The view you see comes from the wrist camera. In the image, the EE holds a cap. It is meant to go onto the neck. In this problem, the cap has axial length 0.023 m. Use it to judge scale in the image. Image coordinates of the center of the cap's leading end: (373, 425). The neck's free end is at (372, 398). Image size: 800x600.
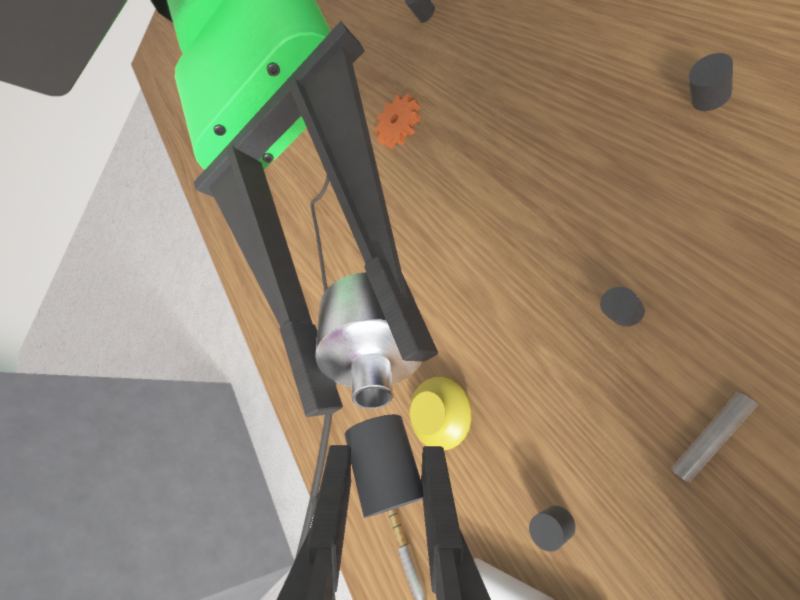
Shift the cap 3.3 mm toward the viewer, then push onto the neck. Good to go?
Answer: Not yet. Tilt the cap's rear end 12.3° to the left and 16.8° toward the viewer, pivoting on its leading end. Then make that move, and push it straight on.
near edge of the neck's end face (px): (372, 385)
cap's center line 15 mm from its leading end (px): (387, 477)
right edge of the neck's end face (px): (393, 396)
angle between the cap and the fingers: 46.3°
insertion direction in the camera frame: [-0.08, -0.69, 0.72]
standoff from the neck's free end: 7.1 mm
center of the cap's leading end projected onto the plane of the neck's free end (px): (372, 404)
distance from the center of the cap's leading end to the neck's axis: 3.3 mm
